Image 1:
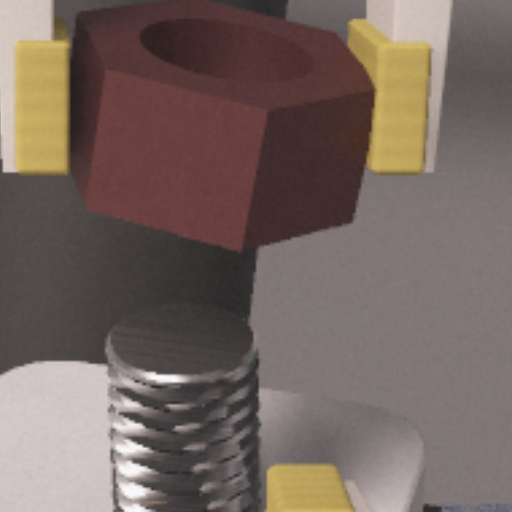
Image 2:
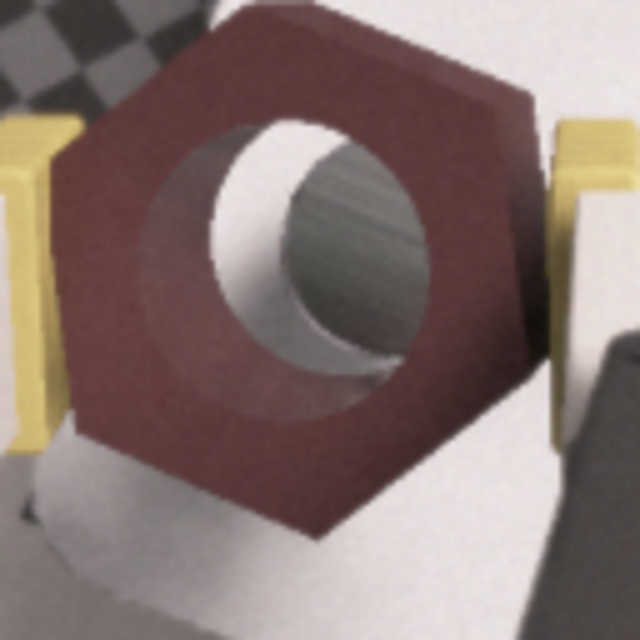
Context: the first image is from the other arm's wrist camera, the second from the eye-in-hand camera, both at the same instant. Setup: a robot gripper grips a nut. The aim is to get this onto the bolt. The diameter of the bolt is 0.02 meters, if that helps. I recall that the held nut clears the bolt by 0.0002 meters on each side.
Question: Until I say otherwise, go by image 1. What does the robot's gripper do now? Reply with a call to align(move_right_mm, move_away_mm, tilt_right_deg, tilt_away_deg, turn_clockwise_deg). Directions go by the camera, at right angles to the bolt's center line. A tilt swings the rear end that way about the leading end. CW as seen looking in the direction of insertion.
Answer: align(-3.0, 2.1, -10, -3, 0)
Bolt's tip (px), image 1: (182, 337)
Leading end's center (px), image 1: (203, 184)
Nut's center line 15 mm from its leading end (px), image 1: (224, 65)
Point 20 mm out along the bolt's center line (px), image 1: (178, 195)
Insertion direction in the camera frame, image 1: [0.03, 0.85, 0.52]
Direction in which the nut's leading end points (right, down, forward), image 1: [-0.15, 0.87, 0.46]
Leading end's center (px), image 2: (342, 240)
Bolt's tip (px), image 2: (392, 247)
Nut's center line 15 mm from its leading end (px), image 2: (289, 267)
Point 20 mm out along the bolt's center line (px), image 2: (381, 268)
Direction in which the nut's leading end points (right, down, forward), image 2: [0.12, -0.01, 0.99]
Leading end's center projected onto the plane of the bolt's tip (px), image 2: (358, 220)
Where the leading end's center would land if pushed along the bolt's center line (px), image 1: (206, 346)

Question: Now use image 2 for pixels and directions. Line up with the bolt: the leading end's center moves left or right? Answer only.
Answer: Right

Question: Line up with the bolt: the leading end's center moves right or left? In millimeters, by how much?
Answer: Right, 3 mm
